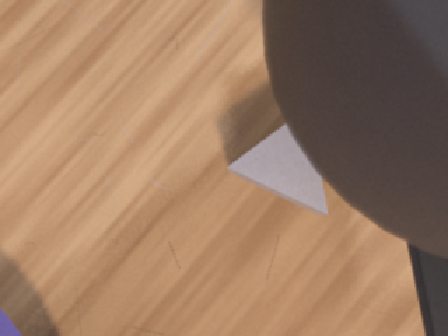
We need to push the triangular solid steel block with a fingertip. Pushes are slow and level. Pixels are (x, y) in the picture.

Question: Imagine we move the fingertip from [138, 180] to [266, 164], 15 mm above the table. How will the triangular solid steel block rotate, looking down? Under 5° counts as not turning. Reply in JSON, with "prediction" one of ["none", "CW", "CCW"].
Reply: {"prediction": "none"}
